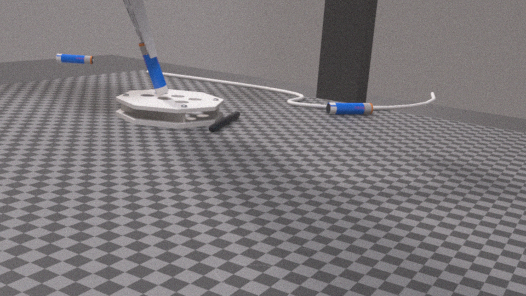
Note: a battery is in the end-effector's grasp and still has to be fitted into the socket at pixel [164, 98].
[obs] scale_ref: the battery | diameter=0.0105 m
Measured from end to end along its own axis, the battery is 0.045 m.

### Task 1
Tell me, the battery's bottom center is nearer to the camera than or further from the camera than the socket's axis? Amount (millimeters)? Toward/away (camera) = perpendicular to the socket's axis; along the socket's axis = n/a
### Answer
Can't tell exactly from this view: somewhere between 8.0 mm nearer and 11.0 mm further. A closer look or another angle would help.
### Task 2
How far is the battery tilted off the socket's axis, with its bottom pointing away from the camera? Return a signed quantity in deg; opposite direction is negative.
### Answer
4.4
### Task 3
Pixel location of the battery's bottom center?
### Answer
[162, 93]
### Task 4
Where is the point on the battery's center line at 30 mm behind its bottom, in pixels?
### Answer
[150, 58]
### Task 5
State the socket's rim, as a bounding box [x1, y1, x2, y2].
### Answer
[157, 97, 171, 100]
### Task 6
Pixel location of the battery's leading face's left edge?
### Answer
[156, 94]
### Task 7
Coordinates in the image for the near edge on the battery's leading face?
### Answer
[162, 94]
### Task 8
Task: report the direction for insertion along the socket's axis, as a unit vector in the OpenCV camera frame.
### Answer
[-0.07, 0.97, 0.25]
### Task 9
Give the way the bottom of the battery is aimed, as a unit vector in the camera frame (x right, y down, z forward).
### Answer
[0.27, 0.89, 0.36]
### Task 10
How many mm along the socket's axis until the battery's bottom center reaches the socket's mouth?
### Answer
3.3 mm
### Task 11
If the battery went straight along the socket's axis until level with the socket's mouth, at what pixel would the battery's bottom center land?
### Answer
[162, 97]
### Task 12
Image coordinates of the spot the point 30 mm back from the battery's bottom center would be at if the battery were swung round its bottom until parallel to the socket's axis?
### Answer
[163, 56]
